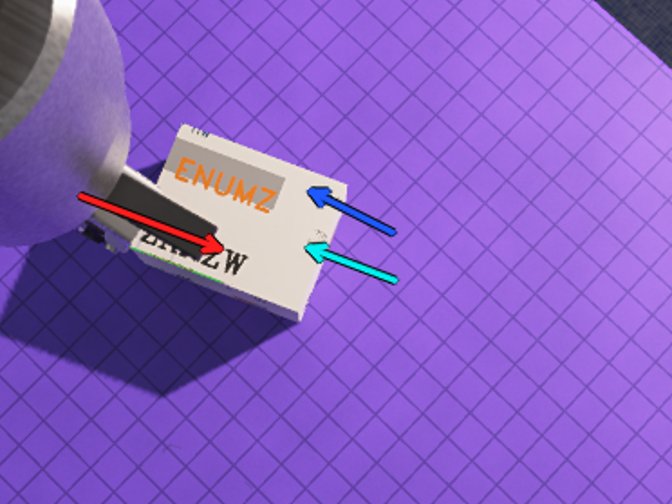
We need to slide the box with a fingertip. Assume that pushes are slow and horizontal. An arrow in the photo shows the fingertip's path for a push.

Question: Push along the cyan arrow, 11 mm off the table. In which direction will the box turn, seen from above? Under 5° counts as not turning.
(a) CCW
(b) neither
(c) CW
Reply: b
